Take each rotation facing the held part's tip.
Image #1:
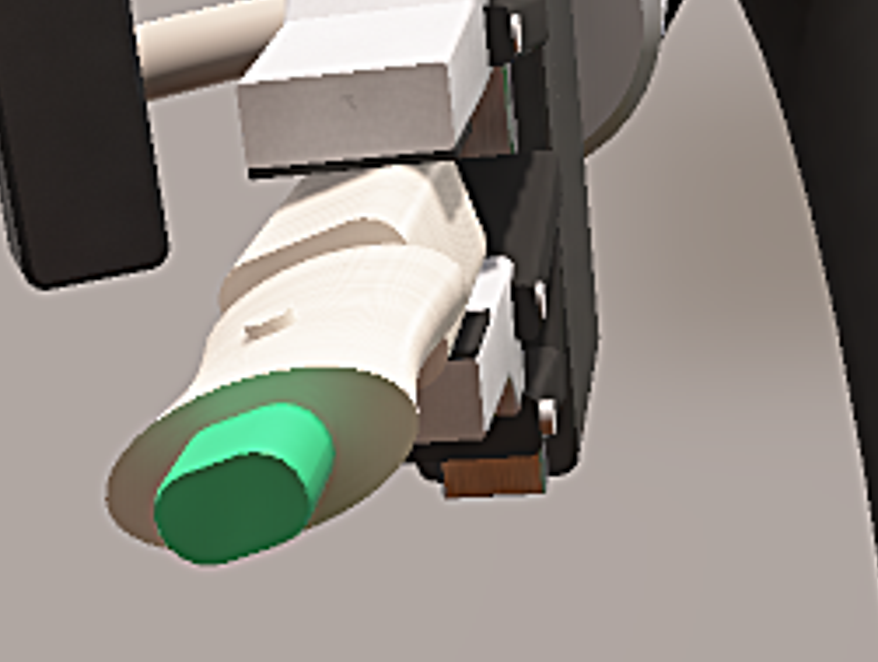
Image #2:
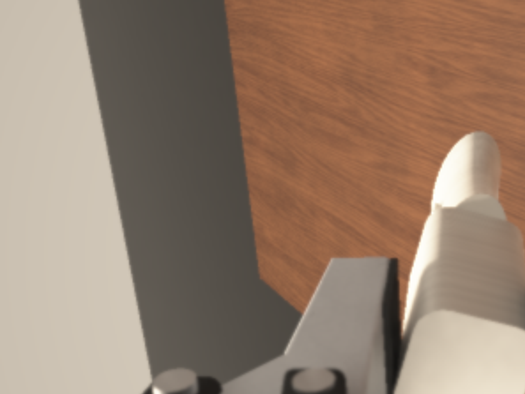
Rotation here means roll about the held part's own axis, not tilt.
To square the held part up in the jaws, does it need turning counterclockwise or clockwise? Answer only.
Clockwise

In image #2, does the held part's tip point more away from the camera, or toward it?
Away

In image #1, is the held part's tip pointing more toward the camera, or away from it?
Toward

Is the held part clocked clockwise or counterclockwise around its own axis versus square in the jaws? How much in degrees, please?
Counterclockwise, 16 degrees
